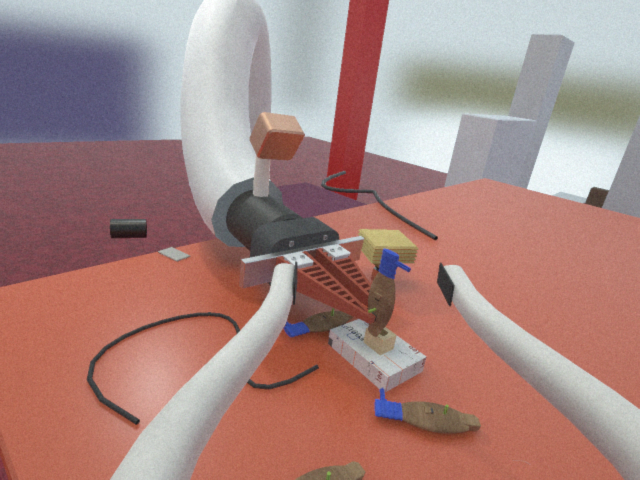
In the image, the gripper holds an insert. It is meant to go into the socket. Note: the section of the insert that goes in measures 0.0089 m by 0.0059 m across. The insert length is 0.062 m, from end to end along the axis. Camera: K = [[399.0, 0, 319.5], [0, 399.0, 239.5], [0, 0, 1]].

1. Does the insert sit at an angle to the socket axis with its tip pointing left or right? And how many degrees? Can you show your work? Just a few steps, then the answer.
Tip at [374, 334]
50 mm back along its center line: [387, 269]
If it were straight, that would be at [387, 269]
The difference has a component of 0.0 px left
At about 1.58 px/mm, that's 0.0 / 1.58 = 0.0 mm
Its upper end leans asin(0.0 / 50) = 0° that way
Answer: 0 degrees
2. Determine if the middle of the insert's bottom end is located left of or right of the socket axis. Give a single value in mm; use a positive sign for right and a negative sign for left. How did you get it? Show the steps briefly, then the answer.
Tip at [374, 334], socket at [381, 331]
Gap along the axis ≈ 0.1 mm
Pushed straight in, it lands at [374, 334]
Its miss has a component of 6.4 px left
Scale that way ≈ 1.46 px/mm
Offset = 6.4 / 1.46 = 4.4 mm
Answer: -4.4
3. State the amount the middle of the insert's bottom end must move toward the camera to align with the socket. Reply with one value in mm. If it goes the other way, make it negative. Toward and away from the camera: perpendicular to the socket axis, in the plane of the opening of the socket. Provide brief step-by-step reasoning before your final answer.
Tip at [374, 334], socket at [381, 331]
Gap along the axis ≈ 0.1 mm
Pushed straight in, it lands at [374, 334]
Its miss has a component of 4.7 px toward the camera
Scale that way ≈ 0.81 px/mm
Offset = 4.7 / 0.81 = 5.8 mm
Answer: -5.8
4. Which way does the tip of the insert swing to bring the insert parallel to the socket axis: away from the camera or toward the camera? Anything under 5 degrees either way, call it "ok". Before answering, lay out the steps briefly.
If it were straight, the insert would be seen about 56° from end-on
It's seen about 56° from end-on
Its upper end leans 56 - 56 = 0°
Answer: ok
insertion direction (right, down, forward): [-0.12, 0.92, 0.38]
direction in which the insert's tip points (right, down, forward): [-0.12, 0.92, 0.38]
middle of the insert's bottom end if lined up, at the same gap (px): [381, 331]
